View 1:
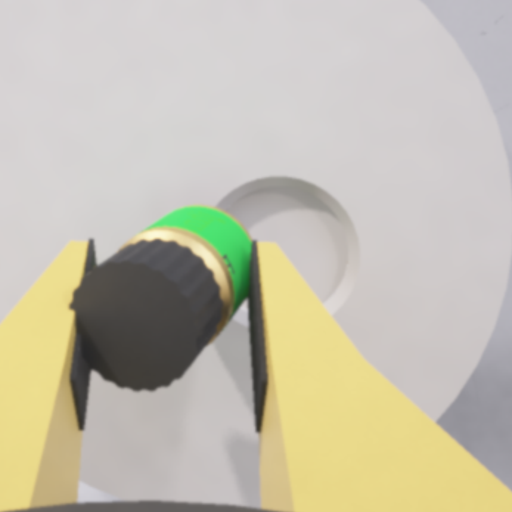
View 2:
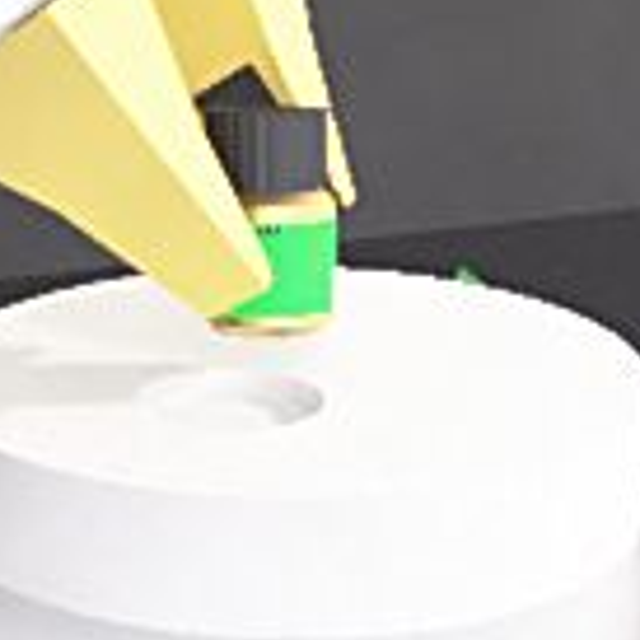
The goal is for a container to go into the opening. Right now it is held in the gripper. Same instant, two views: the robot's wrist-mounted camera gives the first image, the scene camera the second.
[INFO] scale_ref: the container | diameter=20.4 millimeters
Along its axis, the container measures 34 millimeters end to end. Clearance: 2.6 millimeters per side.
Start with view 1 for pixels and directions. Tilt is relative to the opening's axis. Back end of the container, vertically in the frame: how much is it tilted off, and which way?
5°, down

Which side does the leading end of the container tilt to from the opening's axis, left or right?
right

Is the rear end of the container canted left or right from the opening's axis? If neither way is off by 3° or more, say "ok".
left

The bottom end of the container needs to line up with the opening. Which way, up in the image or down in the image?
down
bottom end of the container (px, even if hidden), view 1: (205, 258)
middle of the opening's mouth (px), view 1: (277, 256)
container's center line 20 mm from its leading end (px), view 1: (166, 294)
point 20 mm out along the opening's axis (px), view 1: (269, 281)
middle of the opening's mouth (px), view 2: (230, 399)
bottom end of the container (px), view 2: (269, 330)
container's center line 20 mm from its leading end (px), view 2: (267, 202)
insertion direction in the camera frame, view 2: [-0.03, 0.91, 0.42]
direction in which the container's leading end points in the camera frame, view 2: [0.00, 0.96, 0.26]
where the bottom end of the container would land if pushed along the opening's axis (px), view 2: (269, 377)
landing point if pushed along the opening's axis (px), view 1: (211, 249)

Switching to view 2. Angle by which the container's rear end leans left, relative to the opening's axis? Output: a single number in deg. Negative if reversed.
1
